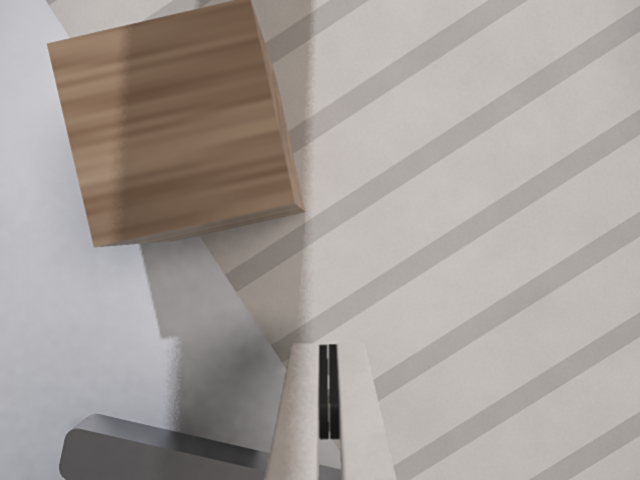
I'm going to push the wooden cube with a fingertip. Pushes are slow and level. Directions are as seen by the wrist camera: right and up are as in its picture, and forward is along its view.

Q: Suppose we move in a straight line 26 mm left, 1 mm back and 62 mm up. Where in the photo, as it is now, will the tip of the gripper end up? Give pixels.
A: (232, 135)

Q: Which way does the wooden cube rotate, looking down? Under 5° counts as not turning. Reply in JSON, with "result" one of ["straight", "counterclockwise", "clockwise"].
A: {"result": "counterclockwise"}
